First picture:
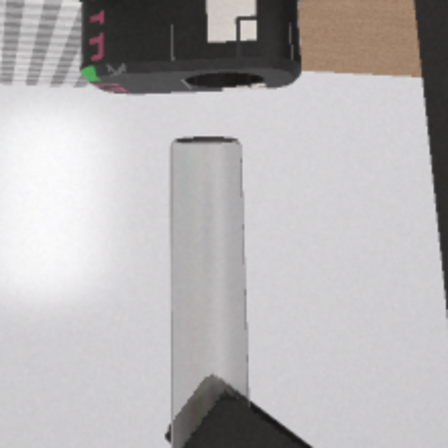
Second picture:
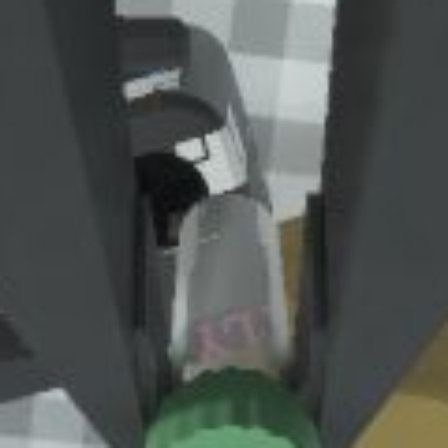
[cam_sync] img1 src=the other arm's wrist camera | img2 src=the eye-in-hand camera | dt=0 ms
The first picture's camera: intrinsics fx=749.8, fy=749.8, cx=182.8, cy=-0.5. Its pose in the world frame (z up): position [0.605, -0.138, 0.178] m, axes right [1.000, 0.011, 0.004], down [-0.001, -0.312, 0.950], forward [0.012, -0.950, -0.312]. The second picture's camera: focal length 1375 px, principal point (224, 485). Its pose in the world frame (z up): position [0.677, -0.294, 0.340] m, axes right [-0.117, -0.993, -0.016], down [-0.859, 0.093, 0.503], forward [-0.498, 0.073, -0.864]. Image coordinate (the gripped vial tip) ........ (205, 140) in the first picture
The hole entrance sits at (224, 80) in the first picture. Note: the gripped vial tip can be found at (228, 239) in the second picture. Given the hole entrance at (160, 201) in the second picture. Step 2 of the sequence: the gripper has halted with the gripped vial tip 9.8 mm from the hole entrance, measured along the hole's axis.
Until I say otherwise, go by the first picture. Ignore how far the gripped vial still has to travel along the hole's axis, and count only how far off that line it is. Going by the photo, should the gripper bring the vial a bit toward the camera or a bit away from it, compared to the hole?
A bit toward the camera, 9.2 mm.
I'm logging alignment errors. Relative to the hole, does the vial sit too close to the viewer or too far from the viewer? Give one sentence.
It sits too far from the viewer.
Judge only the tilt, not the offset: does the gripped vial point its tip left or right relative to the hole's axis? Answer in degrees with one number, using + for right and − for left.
0.0
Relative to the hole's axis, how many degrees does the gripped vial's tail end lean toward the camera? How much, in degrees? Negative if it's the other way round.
0.0
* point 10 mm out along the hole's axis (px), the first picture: (226, 135)
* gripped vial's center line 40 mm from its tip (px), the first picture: (209, 369)
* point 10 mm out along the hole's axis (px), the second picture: (157, 224)
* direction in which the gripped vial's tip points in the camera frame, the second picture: [0.00, -0.50, 0.87]
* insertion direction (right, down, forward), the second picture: [0.00, -0.50, 0.87]
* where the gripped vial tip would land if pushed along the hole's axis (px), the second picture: (228, 215)
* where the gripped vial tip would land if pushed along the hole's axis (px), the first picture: (204, 89)
